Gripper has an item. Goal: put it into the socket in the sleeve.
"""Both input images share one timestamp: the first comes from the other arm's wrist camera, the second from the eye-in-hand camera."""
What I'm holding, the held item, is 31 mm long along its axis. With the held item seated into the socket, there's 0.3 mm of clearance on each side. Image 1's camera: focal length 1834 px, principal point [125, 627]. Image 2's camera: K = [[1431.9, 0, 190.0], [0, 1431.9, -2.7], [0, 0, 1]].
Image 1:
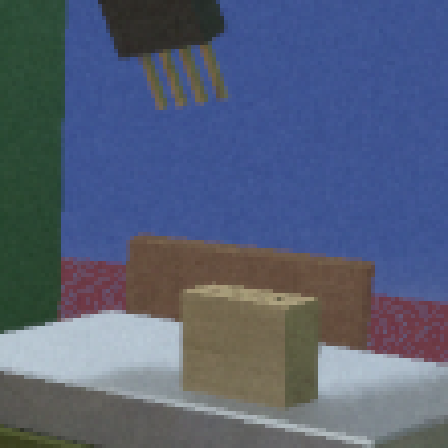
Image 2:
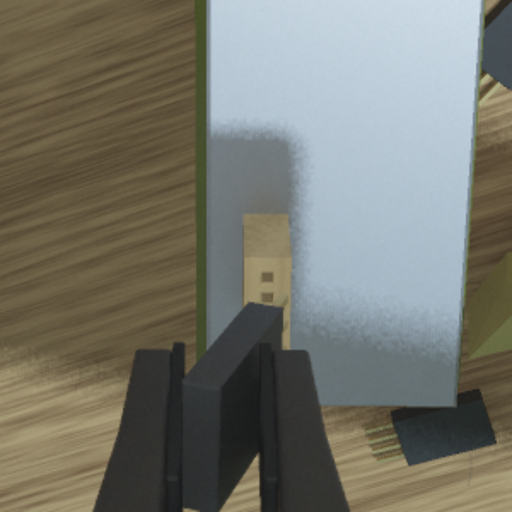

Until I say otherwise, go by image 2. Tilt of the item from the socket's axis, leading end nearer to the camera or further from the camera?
further

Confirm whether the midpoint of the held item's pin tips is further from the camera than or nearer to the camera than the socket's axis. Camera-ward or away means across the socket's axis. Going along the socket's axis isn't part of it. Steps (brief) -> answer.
Image 2: leading end at [282, 336], socket at [267, 309]
Image 1: leading end at [193, 103], socket at [249, 295]
Let g be the gap along the axis, d the offset away from image 2's camera, and s the offset to the right in image 2
s ≈ 1.9 mm
In image 2 it looks 3.5 mm out along the axis: 0.53 g + 0.85 d - 0.01 s = 3.5
In image 1 it looks 23.9 mm out along the axis: 0.98 g - 0.11 d + 0.15 s = 23.9
Solving: g = 23.0 mm, d = -10.2 mm
=> nearer

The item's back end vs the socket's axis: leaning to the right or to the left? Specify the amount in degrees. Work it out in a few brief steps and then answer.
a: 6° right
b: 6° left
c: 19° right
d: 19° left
Leading end at [282, 336]
30 mm back along its center line: [202, 444]
If it were straight, that would be at [293, 492]
The difference has a component of 88.1 px to the left
At about 9.19 px/mm, that's 88.1 / 9.19 = 9.6 mm
Its back end leans asin(9.6 / 30) = 19° that way, so its leading end points to the right
=> d
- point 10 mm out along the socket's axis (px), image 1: [249, 215]
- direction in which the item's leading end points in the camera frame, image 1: [0.35, 0.82, 0.45]
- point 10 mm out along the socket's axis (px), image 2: [269, 348]
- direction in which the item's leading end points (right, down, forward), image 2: [0.35, -0.17, 0.92]
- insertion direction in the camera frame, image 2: [0.02, -0.34, 0.94]
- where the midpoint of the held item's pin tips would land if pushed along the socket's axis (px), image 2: [276, 246]
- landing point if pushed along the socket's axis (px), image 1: [193, 284]

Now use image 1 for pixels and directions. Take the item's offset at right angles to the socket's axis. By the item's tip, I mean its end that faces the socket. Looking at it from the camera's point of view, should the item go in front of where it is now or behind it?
front

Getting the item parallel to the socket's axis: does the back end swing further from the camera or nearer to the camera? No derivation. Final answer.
further

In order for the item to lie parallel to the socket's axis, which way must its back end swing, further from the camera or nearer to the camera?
further
